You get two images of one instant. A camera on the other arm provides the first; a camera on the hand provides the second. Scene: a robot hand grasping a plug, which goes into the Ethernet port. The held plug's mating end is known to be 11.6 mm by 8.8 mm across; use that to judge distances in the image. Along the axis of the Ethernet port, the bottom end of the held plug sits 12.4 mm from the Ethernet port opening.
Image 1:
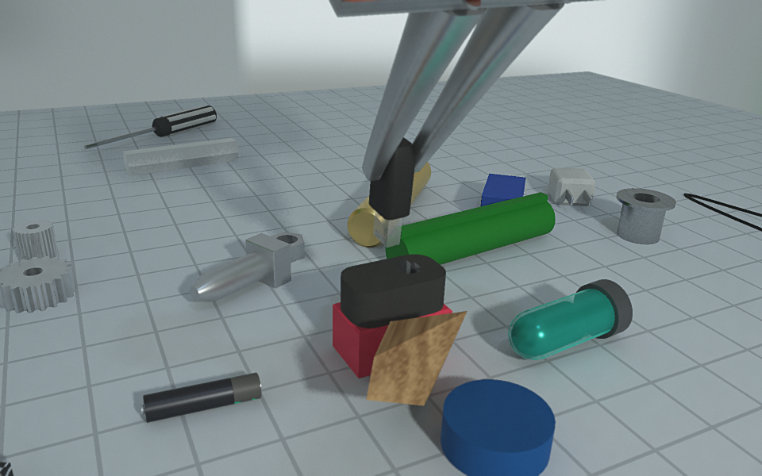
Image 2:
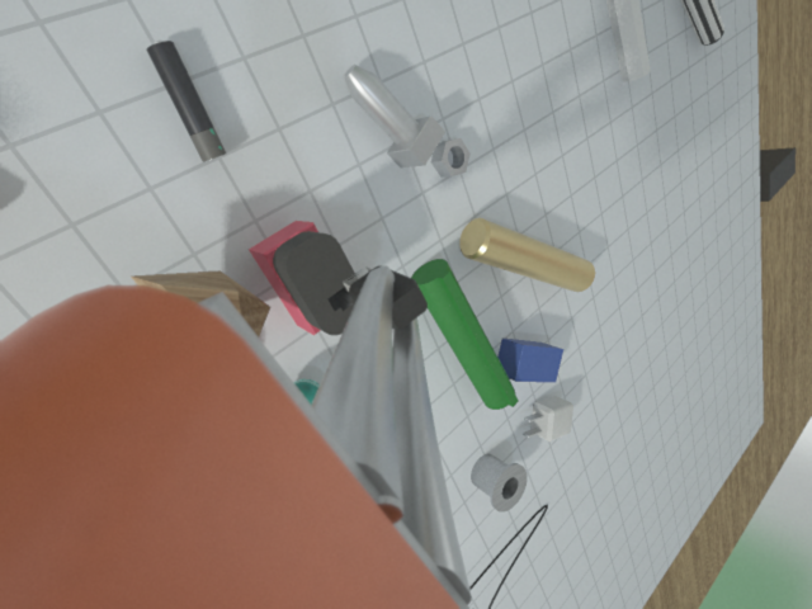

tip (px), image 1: [386, 239]
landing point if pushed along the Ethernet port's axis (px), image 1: [385, 265]
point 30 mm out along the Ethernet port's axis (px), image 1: [410, 203]
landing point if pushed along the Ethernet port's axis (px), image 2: [343, 276]
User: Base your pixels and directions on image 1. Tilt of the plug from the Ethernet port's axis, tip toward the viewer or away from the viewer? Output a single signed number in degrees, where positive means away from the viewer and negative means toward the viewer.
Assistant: 8
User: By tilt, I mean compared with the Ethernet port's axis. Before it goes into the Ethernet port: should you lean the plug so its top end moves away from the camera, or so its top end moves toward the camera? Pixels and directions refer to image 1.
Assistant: away
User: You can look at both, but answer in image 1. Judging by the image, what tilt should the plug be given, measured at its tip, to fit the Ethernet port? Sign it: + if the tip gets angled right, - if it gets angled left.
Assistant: 3°
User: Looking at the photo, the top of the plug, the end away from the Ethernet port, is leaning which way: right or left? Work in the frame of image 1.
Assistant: right
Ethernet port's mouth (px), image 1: [406, 267]
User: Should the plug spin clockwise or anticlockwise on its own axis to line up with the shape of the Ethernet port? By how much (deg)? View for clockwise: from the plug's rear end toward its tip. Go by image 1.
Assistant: clockwise, 3 degrees
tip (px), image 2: [357, 280]
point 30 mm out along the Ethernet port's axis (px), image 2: [376, 311]
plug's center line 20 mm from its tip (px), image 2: [376, 290]
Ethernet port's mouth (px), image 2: [341, 297]
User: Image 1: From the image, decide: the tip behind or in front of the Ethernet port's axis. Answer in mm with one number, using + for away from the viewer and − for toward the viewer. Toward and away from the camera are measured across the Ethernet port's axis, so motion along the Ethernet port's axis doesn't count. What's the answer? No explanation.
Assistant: 1
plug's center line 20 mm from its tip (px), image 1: [389, 199]
